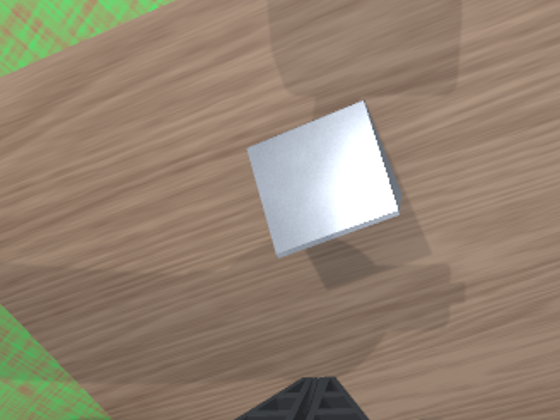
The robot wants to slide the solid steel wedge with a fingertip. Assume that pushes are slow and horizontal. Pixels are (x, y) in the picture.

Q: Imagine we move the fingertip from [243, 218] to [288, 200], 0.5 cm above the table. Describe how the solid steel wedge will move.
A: It slides along with almost no turn.
